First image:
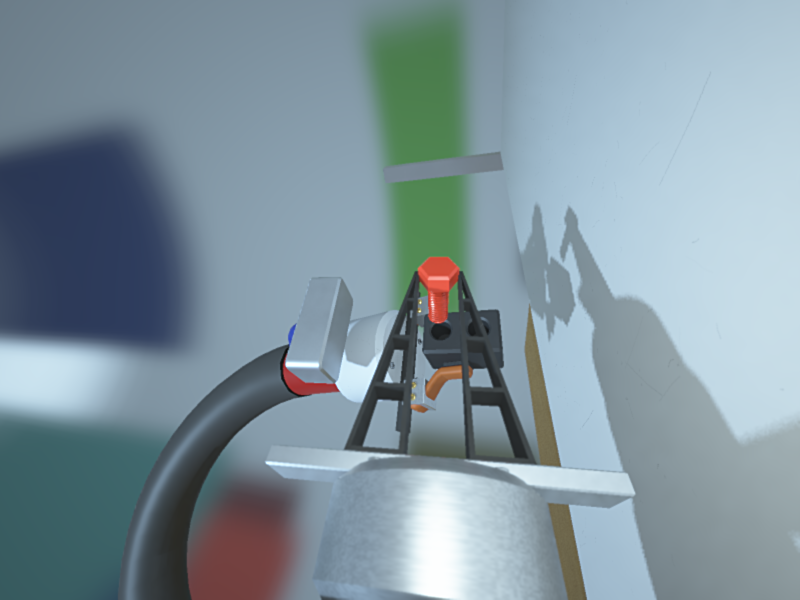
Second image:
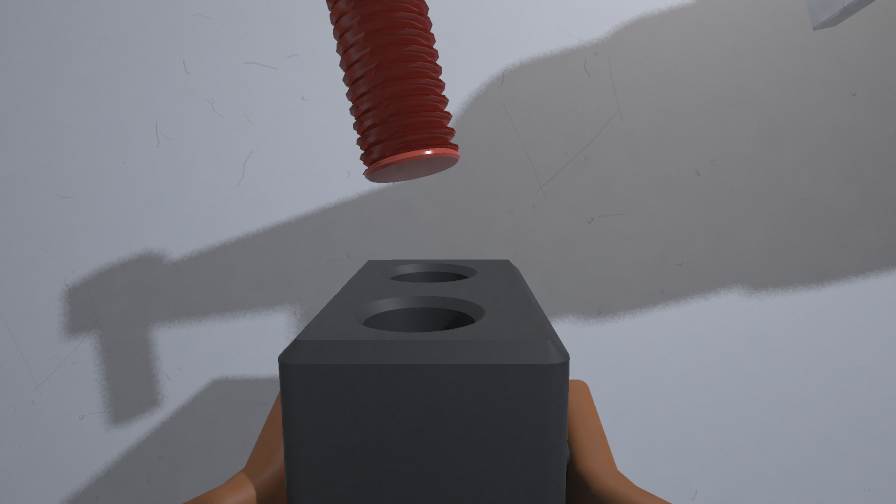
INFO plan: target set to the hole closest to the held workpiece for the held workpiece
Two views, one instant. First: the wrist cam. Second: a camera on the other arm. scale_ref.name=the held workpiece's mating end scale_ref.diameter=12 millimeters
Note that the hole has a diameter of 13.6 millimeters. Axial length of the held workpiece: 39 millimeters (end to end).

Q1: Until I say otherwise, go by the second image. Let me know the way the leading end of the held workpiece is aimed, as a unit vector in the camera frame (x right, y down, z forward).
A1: [0.21, 0.98, -0.04]
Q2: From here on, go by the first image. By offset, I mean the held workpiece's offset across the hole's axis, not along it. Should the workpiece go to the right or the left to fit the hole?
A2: It should go to the left.
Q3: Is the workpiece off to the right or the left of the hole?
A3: It's off to the right.
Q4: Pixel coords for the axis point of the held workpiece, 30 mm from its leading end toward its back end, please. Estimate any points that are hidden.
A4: (438, 279)
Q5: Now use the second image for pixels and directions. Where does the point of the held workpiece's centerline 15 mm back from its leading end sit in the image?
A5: (387, 49)
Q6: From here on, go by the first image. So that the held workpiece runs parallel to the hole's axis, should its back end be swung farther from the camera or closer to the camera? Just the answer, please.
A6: Closer
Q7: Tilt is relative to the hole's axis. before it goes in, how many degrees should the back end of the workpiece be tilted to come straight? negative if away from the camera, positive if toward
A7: +7°
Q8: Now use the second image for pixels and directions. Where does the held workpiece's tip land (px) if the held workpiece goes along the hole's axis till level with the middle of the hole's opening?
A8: (415, 308)
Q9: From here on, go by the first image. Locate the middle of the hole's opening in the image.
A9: (440, 329)
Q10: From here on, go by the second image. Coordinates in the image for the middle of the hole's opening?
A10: (419, 311)
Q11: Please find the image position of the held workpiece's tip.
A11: (413, 170)
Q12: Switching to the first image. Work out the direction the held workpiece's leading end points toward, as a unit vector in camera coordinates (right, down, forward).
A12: [0.08, 0.70, 0.71]
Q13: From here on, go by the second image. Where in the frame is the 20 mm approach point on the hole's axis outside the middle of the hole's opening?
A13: (416, 143)
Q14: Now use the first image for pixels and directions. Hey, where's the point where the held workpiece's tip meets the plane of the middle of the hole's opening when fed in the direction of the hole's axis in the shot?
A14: (443, 328)
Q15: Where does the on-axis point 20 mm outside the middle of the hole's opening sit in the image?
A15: (434, 314)
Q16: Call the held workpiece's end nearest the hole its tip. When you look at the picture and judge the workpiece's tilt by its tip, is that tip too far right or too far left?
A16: The tip is too far left.
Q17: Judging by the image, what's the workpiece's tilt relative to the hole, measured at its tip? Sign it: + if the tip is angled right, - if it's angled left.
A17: -15°
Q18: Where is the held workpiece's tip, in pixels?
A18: (438, 316)
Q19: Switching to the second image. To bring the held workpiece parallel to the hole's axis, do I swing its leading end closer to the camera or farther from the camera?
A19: Farther
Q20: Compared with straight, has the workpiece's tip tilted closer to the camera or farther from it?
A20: Closer to the camera.
